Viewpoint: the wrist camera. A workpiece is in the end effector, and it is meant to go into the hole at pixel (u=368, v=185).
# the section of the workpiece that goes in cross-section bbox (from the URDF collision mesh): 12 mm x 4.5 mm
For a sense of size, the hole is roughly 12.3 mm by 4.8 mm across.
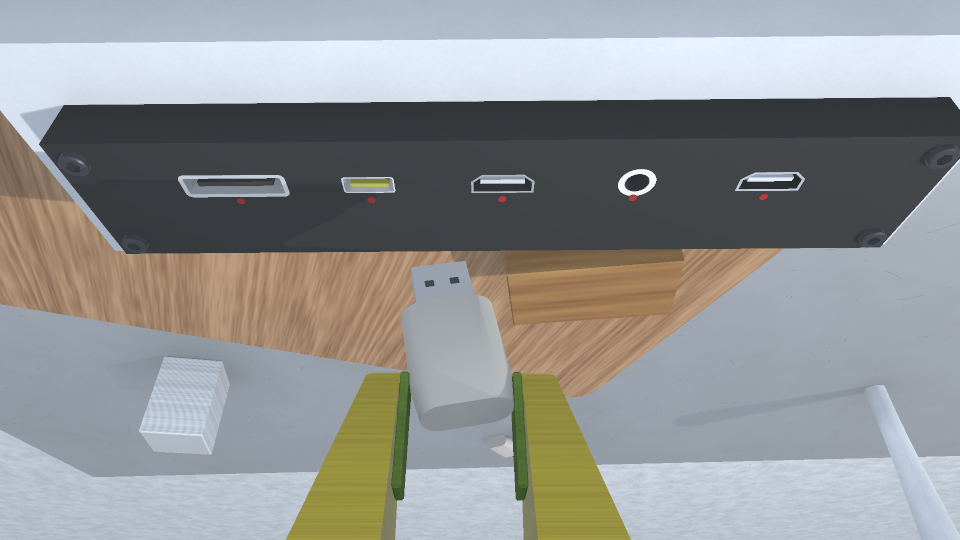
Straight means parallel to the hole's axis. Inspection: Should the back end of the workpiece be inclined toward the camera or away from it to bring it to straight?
The back end should be inclined 10° away from the camera.
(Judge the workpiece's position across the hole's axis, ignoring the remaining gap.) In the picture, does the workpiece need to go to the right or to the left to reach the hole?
It needs to go to the left.
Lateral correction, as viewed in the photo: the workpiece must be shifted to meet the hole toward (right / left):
Left
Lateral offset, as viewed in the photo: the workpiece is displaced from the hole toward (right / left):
Right
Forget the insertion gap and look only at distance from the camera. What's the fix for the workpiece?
Move it away from the camera.
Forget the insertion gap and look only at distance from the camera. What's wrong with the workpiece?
Too close to the camera.
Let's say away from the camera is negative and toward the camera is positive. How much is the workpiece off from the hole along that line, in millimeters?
+4.9 mm
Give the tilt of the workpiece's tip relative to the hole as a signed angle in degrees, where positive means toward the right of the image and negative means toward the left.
-9°
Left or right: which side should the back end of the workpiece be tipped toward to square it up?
Left
